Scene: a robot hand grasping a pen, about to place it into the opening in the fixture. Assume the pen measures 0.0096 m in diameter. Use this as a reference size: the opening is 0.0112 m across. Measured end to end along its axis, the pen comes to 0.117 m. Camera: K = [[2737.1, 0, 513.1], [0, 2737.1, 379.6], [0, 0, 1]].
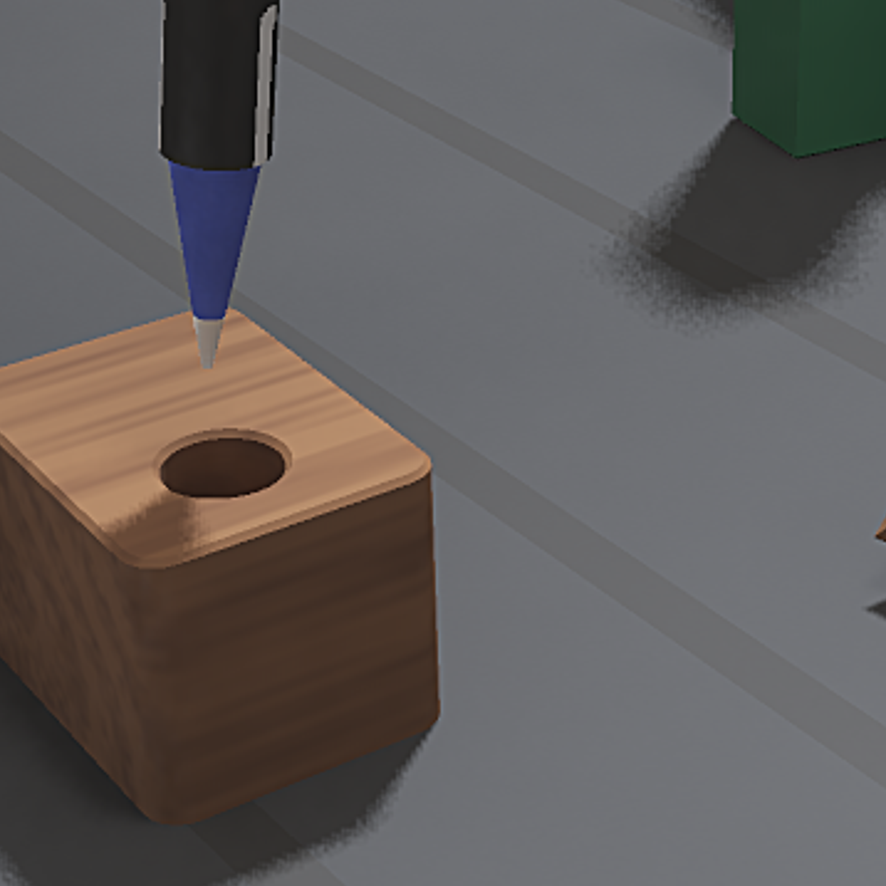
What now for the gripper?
Swing the pen's upper end 6 degrees left, pivoting on its bottom. Shift the pen 0.7 mm right and 2.0 mm towards the camera. Then guide it straight in.
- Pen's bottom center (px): (207, 366)
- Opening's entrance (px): (222, 463)
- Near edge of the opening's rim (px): (224, 495)
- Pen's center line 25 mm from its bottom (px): (217, 99)
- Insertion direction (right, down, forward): [0.02, 0.88, 0.48]
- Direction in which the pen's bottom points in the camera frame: [-0.08, 0.89, 0.44]
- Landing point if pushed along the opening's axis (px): (213, 452)
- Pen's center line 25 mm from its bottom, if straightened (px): (186, 102)
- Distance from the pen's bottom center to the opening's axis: 2.1 mm
